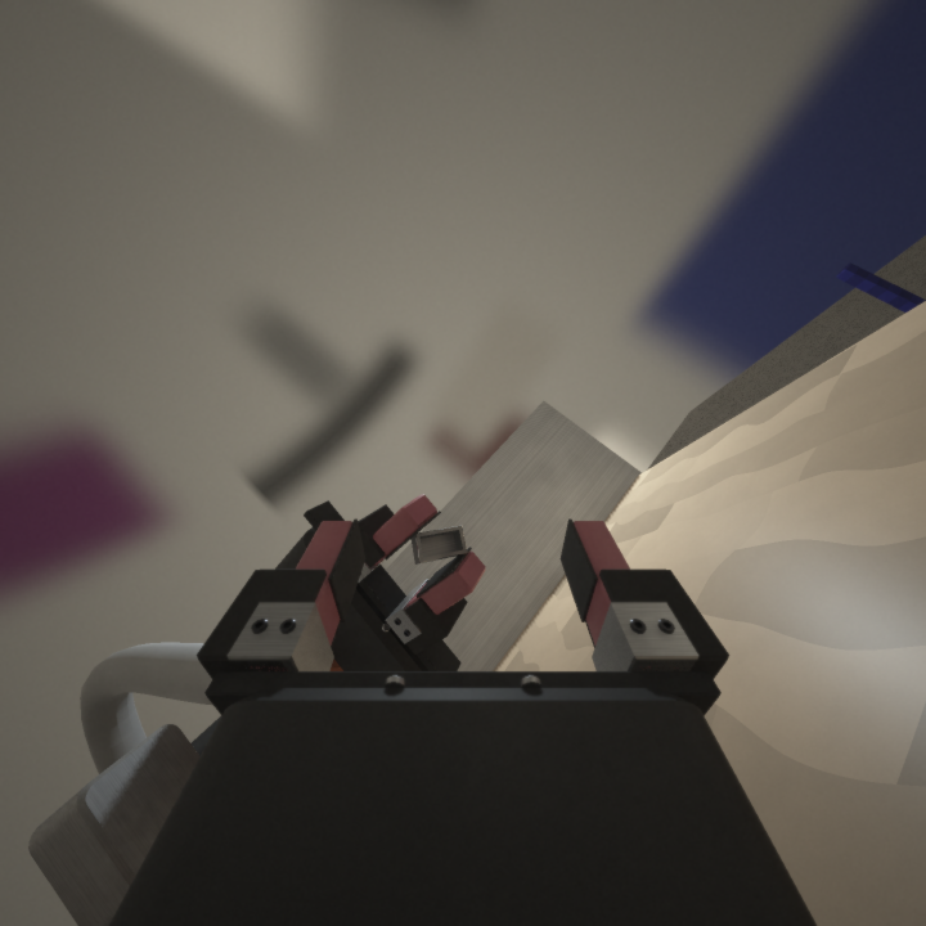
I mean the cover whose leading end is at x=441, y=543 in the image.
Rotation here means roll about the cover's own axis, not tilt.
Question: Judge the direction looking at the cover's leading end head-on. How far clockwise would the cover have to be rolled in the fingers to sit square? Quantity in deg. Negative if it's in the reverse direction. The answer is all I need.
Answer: -31
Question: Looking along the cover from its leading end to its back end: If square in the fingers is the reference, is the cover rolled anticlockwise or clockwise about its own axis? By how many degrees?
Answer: Clockwise, 31°
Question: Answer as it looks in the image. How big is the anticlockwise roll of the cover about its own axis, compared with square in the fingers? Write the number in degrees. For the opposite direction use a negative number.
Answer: -31
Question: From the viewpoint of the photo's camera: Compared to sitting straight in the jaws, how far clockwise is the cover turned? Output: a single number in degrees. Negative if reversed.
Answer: 31
